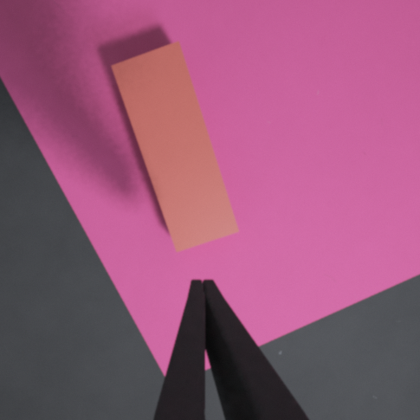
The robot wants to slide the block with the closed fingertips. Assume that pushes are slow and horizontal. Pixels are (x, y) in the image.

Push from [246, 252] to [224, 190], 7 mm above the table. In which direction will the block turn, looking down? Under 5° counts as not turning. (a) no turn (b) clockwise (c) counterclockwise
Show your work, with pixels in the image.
In the image, it goes mostly up.
The center of mass is at [177, 152].
The push's line passes right of the center of mass.
Pushing up, right of the center of mass, turns it counterclockwise.
Answer: c
